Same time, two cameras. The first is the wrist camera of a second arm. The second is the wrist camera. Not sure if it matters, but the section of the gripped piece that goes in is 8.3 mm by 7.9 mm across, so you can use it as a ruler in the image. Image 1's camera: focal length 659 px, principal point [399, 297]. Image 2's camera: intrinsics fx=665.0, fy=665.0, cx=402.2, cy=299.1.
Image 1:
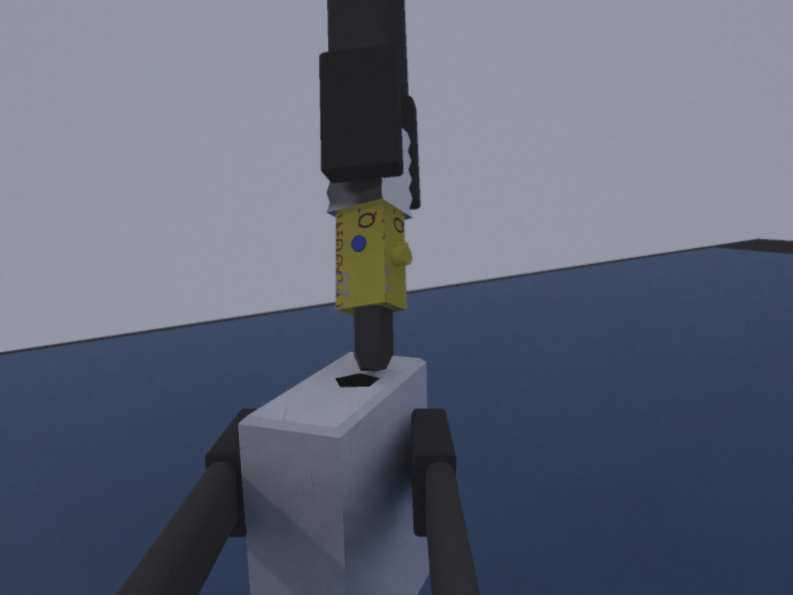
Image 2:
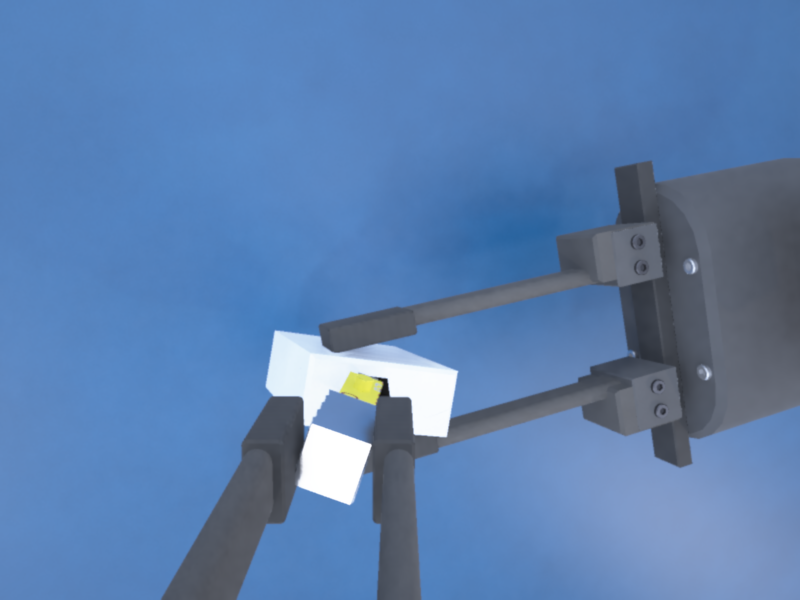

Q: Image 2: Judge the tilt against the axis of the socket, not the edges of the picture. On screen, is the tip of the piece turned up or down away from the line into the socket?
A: up

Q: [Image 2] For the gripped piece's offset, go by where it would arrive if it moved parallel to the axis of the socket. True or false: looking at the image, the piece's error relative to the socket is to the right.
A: False

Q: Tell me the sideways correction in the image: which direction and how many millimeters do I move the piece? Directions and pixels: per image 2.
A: Right, 3.5 mm

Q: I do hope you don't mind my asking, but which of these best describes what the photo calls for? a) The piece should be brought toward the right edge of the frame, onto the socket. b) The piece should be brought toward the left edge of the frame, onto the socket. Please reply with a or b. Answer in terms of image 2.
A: a

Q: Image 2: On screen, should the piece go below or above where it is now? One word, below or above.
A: below

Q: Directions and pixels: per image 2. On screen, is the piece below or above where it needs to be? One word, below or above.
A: above

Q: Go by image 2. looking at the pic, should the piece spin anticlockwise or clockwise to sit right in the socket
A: anticlockwise

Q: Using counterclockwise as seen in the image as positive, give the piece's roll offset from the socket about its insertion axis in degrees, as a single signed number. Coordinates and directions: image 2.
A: -8.1

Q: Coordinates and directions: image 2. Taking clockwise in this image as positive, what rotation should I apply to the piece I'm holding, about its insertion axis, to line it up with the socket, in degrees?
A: -8.1°

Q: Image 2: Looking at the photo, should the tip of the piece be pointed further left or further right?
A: It should be pointed further left.
